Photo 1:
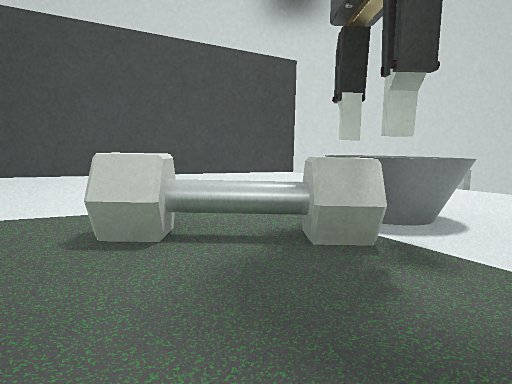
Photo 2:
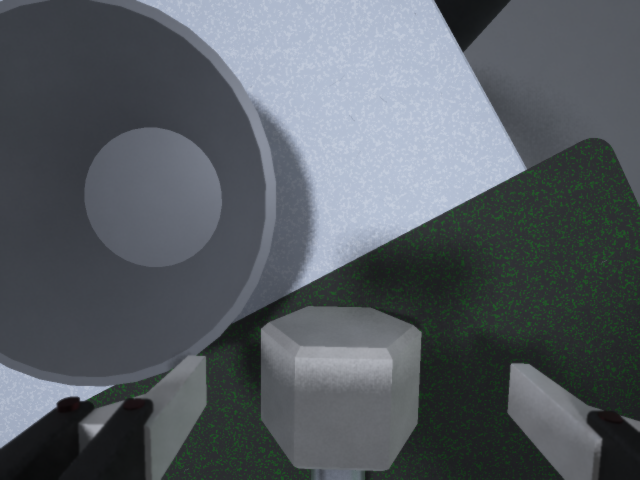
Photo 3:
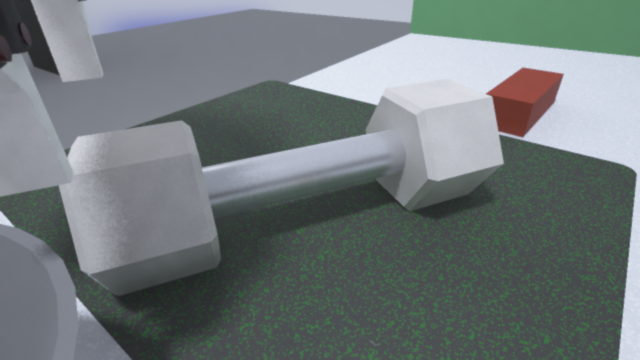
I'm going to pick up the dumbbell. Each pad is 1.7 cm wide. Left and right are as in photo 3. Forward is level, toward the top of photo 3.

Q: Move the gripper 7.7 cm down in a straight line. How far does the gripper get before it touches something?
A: About 1.5 cm
